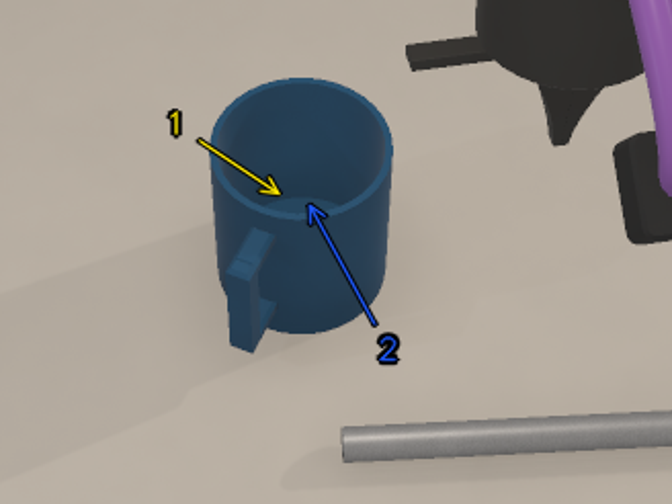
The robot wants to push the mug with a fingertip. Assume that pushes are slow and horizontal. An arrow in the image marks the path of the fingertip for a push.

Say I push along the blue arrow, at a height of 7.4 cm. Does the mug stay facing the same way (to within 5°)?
Yes.
